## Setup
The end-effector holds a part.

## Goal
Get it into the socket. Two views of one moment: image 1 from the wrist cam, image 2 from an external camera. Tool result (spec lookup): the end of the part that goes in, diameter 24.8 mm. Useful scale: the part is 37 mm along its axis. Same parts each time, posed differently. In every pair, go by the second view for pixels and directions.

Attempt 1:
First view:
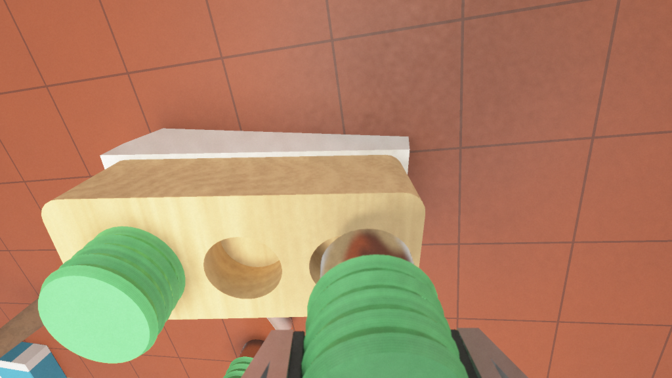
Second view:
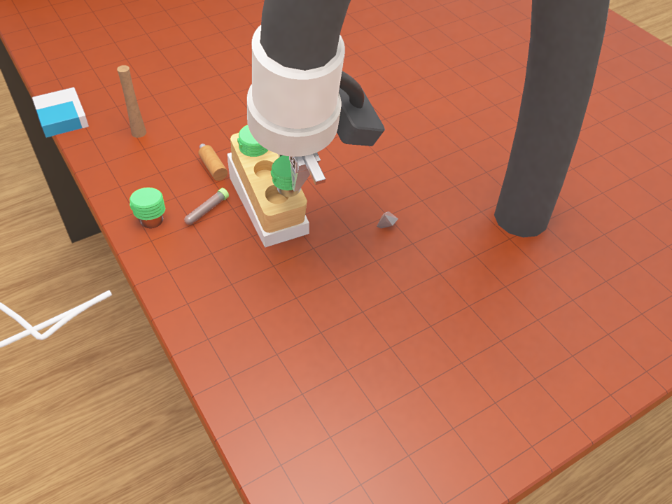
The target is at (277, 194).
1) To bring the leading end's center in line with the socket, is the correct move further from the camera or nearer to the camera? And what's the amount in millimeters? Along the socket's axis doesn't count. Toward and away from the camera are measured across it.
0.6 mm nearer
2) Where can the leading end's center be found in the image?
(289, 187)
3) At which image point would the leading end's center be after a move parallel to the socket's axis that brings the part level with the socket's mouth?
(288, 194)

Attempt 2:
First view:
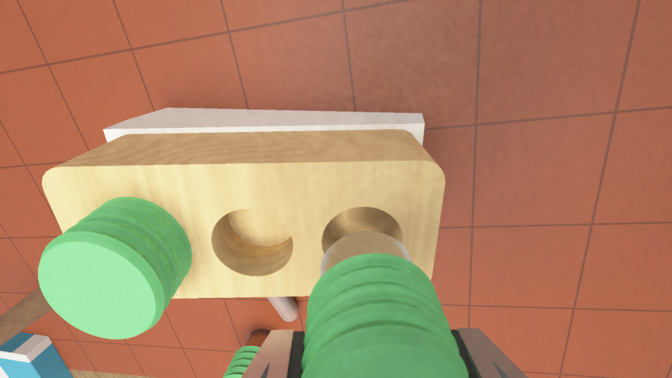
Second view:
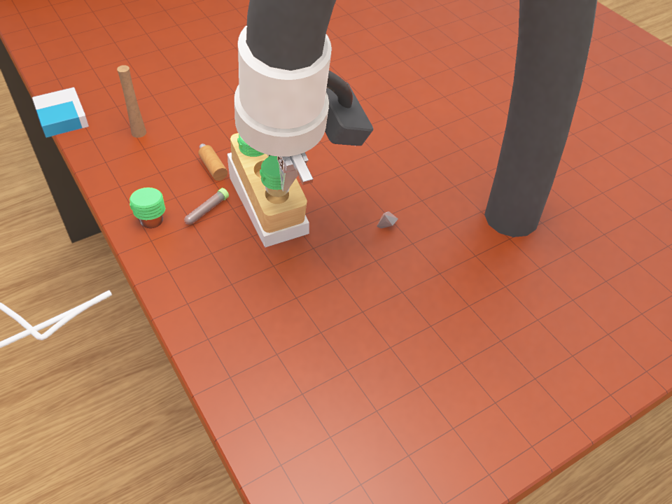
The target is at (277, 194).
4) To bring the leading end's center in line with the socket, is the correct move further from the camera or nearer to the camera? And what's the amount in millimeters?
0.0 mm
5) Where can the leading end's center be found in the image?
(277, 187)
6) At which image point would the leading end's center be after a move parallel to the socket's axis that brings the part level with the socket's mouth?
(276, 194)

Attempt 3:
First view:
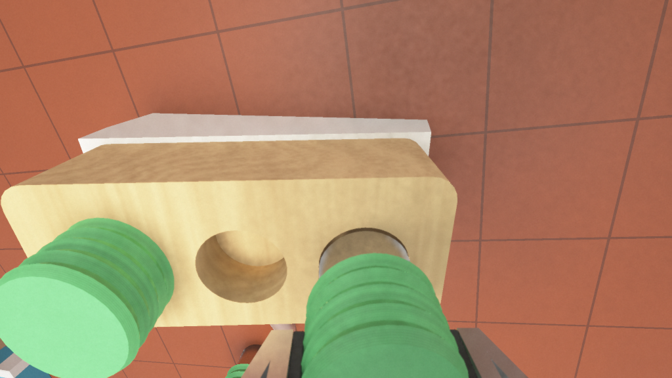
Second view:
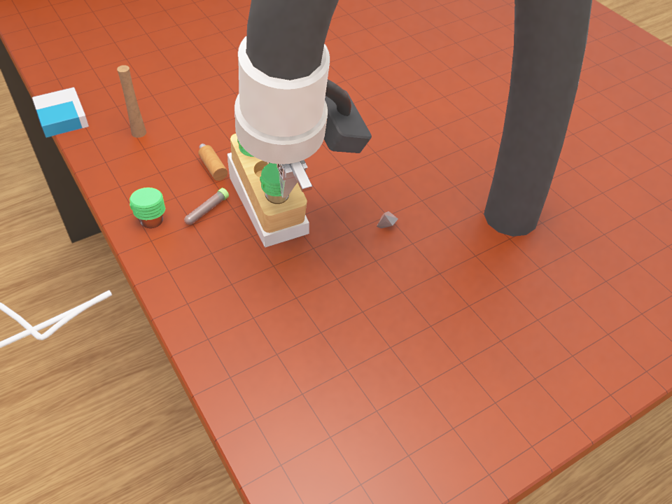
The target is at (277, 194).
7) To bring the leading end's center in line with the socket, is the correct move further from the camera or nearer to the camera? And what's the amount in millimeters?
0.1 mm nearer
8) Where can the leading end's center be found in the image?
(277, 193)
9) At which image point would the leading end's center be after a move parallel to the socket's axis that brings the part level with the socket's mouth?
(277, 194)

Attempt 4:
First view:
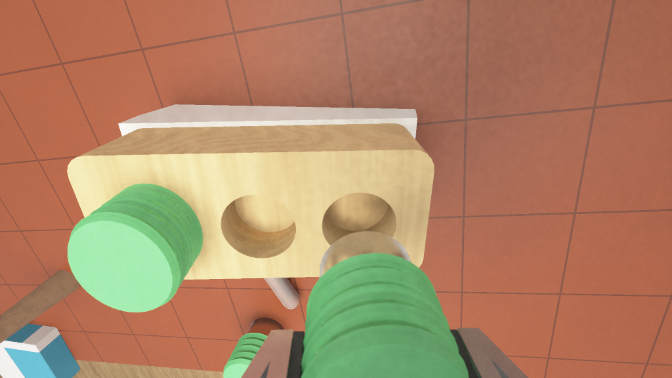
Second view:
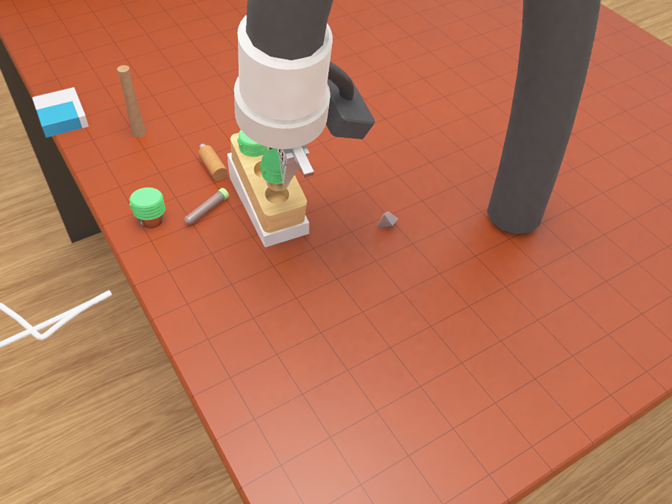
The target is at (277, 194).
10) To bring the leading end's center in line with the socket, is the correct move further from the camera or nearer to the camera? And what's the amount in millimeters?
0.1 mm nearer
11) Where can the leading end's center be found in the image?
(277, 181)
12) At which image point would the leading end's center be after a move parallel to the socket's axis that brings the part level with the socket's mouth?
(277, 194)

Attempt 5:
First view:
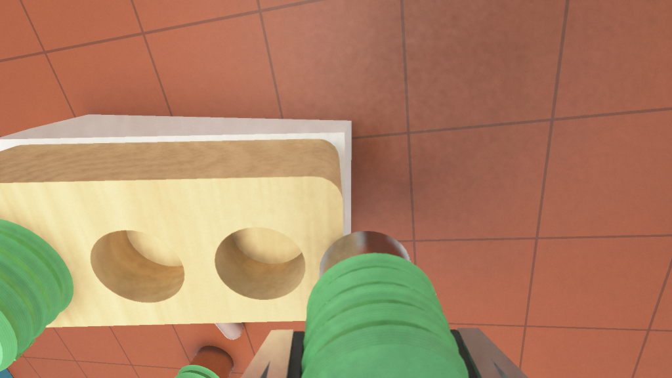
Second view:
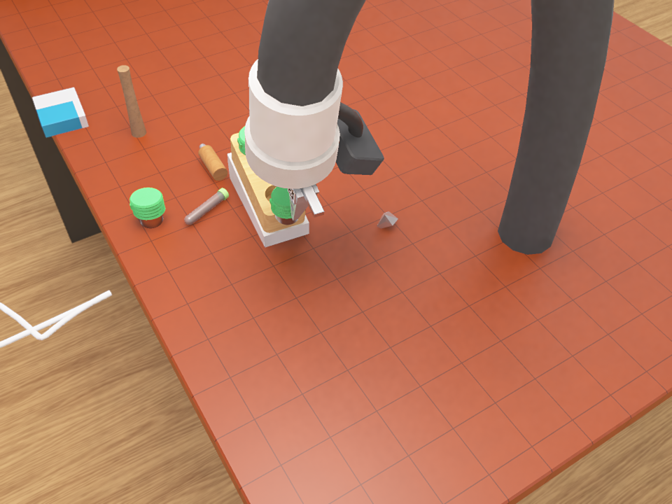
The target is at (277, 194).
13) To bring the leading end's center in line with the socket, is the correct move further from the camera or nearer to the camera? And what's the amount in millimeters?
26.4 mm further
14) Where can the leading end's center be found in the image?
(287, 215)
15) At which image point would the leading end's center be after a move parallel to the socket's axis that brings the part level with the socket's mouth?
(287, 216)
